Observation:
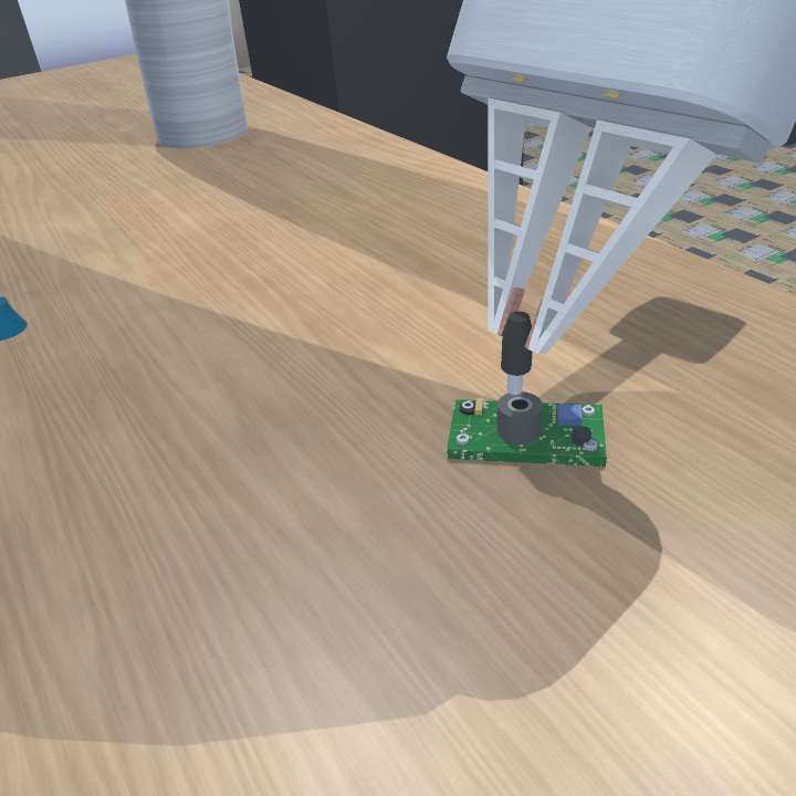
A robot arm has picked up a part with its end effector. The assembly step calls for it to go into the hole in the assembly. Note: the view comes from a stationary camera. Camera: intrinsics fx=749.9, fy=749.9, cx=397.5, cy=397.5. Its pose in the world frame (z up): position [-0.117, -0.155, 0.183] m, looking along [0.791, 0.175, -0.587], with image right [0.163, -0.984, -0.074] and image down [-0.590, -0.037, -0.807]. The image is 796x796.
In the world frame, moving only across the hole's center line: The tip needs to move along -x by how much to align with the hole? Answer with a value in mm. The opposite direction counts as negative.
-2.4
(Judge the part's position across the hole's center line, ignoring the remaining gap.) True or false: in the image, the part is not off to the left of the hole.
False
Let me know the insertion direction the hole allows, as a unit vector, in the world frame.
[0.00, 0.00, -1.00]
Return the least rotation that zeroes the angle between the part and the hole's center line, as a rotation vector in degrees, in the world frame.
[-2, 2, 0]
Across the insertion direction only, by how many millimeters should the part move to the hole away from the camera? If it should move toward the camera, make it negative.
+2.3 mm
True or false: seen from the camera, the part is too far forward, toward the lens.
True
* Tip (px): [514, 391]
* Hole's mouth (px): [519, 404]
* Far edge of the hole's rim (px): [519, 399]
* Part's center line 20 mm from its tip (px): [517, 345]
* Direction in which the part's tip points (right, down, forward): [0.04, 0.79, 0.61]
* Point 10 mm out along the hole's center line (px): [520, 382]
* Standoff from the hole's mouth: 7.4 mm
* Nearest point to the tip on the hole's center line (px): [520, 388]
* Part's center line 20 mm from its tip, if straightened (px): [515, 344]
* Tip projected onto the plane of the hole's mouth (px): [514, 408]
